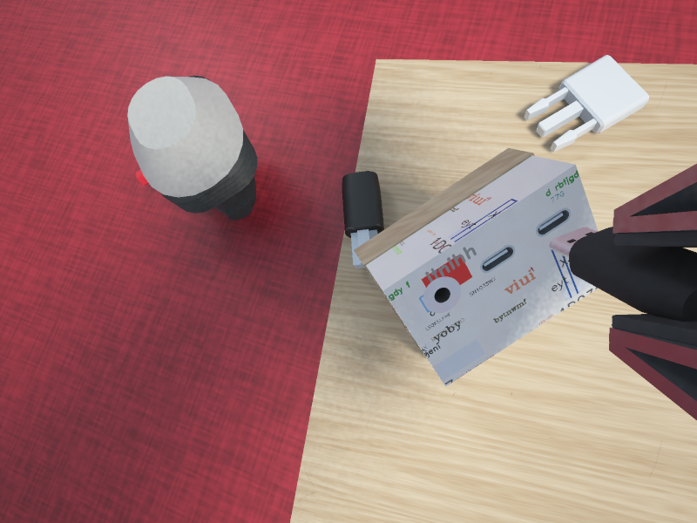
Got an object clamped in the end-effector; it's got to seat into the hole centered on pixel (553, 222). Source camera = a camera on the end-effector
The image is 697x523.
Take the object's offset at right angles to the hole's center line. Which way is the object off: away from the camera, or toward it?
toward
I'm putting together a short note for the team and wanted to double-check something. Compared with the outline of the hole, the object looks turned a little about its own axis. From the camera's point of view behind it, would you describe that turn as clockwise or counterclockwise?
Clockwise
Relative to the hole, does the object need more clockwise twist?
No.
